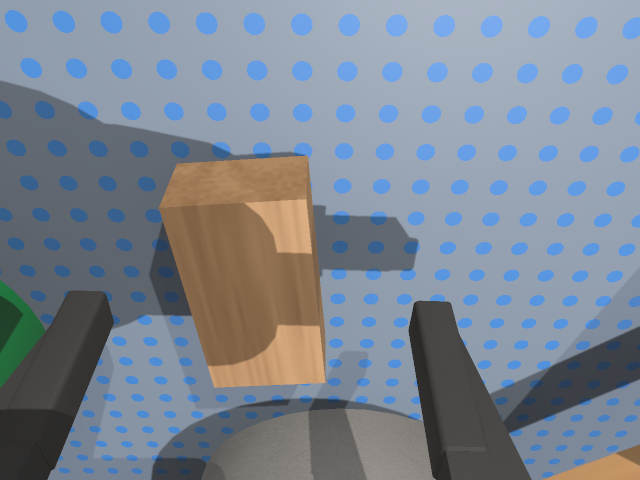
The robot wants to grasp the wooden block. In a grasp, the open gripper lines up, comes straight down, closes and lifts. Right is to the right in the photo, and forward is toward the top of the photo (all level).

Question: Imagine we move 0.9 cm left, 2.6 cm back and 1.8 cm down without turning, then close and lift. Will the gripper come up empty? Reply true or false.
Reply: false

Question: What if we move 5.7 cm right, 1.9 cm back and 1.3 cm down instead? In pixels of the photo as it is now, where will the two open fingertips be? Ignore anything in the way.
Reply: (360, 323) and (612, 330)

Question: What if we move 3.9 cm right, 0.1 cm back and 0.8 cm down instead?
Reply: (286, 285) and (569, 294)

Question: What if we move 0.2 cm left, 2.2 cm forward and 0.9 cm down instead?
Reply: (90, 201) and (406, 212)
